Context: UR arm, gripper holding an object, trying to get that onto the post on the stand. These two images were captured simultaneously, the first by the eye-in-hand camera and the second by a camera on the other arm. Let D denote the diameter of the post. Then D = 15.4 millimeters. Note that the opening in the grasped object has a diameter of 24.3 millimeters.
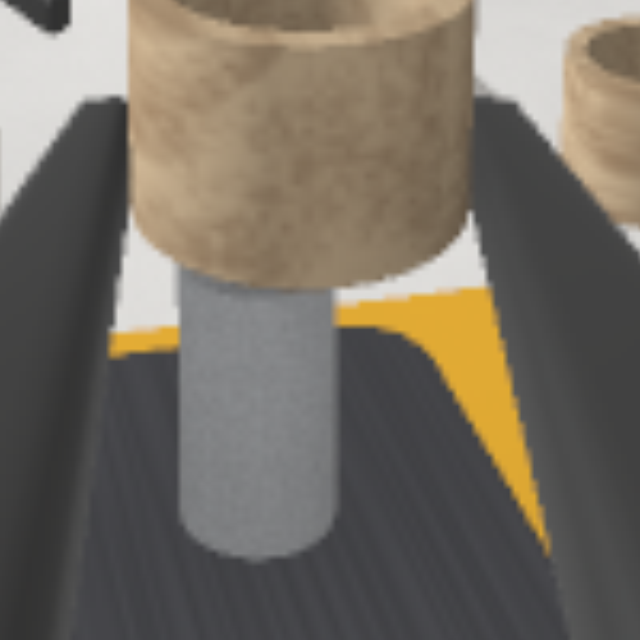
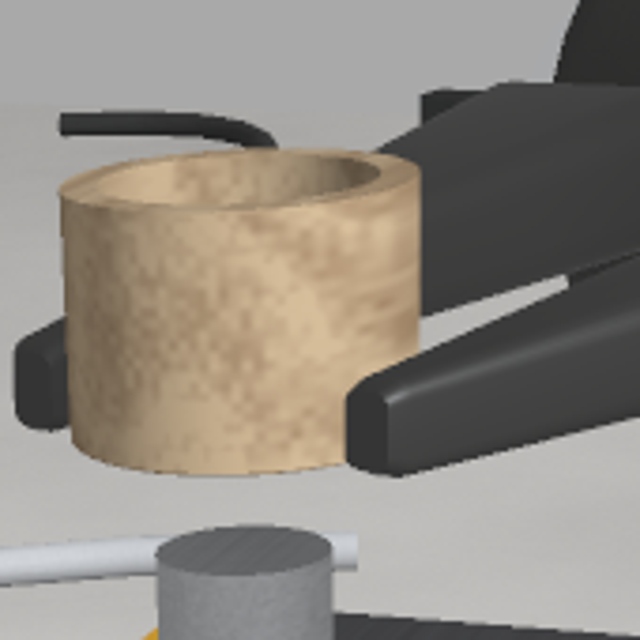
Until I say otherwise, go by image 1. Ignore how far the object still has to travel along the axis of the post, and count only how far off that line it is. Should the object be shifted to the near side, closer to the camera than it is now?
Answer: No
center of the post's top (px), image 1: [257, 255]
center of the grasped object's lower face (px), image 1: [299, 204]
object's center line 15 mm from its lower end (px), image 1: [300, 51]
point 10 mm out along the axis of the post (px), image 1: [257, 160]
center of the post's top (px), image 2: [243, 550]
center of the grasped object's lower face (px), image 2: [244, 431]
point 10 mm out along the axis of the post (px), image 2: [240, 437]
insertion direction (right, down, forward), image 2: [0.06, 0.91, 0.41]
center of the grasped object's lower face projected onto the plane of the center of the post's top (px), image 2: [246, 526]
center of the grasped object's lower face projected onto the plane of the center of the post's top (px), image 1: [298, 289]
